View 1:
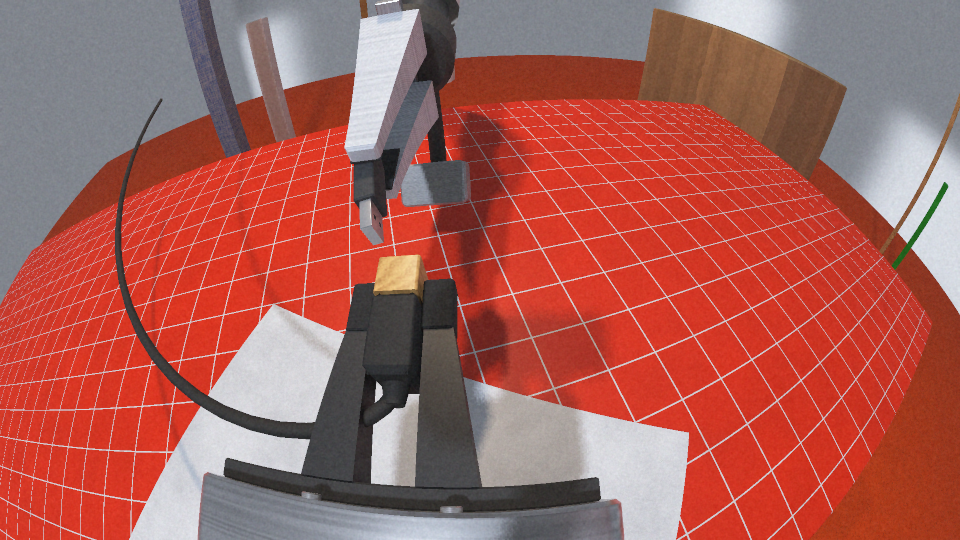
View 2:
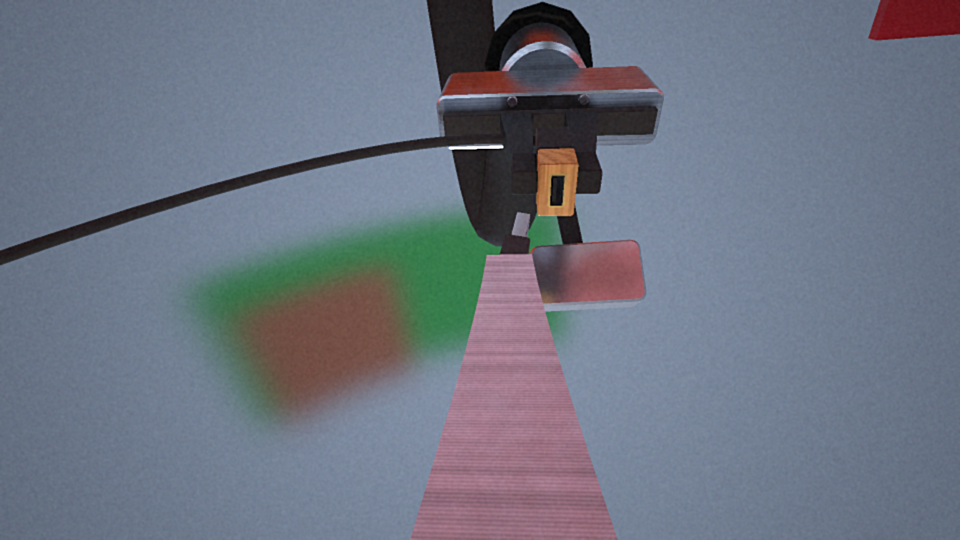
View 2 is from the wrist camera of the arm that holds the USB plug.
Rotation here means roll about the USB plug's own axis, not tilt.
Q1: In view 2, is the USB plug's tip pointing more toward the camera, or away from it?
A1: Away

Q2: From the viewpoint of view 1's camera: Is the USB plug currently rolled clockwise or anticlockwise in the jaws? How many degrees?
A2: Anticlockwise, 4°
